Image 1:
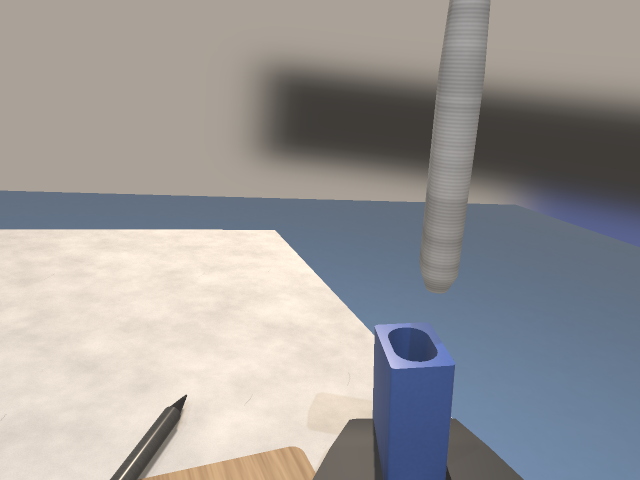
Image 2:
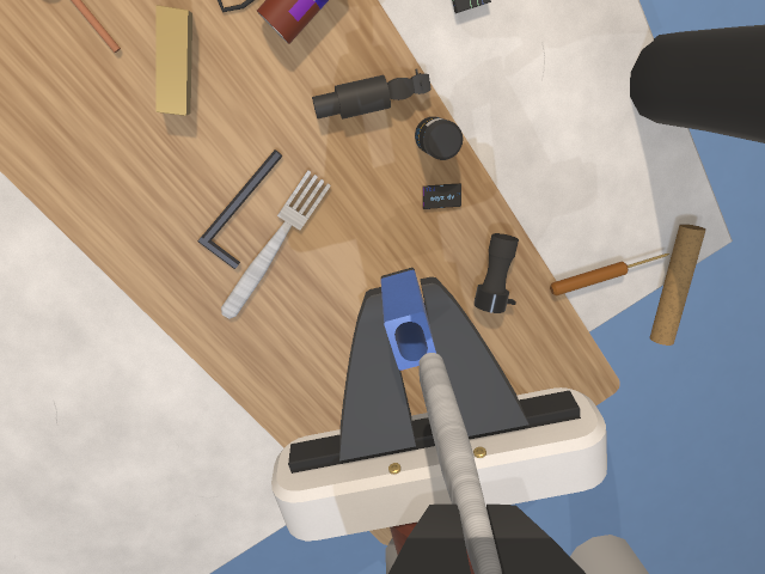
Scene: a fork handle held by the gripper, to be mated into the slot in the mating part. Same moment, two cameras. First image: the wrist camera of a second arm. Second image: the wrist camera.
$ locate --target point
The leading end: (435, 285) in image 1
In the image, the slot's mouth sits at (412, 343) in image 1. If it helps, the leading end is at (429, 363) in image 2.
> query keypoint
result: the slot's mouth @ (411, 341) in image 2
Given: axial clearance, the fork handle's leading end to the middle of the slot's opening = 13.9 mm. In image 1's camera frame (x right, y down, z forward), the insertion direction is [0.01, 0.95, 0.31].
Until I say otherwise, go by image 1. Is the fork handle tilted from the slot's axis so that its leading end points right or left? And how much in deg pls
Left, 3°

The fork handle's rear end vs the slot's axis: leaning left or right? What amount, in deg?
Right, 3°

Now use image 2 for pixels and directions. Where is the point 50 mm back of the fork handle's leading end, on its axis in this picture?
(464, 487)

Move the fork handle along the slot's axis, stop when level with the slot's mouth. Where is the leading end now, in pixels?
(424, 341)

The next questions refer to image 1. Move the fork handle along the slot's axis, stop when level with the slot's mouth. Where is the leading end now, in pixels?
(432, 345)

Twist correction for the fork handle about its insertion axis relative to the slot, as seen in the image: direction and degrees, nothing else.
counterclockwise 12°

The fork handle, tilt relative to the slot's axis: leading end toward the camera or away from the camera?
Away

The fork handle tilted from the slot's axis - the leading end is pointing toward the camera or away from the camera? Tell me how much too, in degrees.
Away, 2°

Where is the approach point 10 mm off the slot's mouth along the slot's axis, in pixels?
(414, 301)

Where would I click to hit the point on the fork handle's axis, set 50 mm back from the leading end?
(467, 19)

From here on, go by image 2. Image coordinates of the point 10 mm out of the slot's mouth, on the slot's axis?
(413, 357)

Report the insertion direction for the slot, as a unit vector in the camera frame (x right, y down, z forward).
[-0.03, -0.39, 0.92]

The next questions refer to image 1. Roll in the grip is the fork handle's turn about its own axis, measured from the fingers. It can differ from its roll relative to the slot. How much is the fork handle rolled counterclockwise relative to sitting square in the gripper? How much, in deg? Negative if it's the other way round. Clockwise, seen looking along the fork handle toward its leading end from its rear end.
4

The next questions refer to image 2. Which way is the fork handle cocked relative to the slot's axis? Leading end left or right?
Left

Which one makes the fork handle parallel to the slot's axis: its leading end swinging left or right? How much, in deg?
Right, 2°
